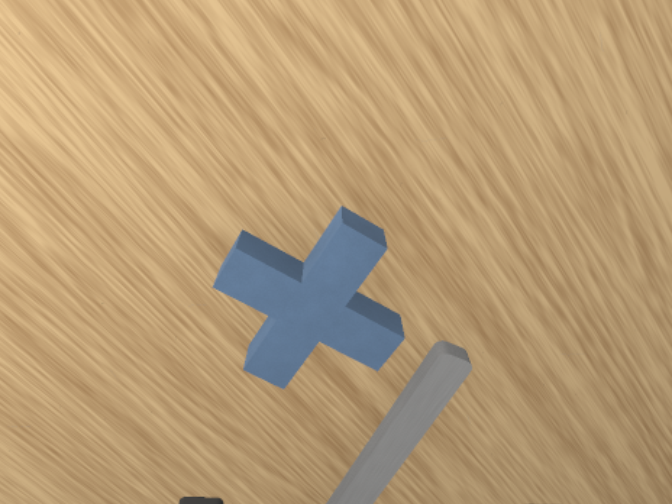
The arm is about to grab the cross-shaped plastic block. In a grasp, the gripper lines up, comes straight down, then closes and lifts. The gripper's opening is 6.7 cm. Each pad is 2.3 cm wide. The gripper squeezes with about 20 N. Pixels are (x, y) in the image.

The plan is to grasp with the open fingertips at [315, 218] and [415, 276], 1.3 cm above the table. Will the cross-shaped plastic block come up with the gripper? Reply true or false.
true
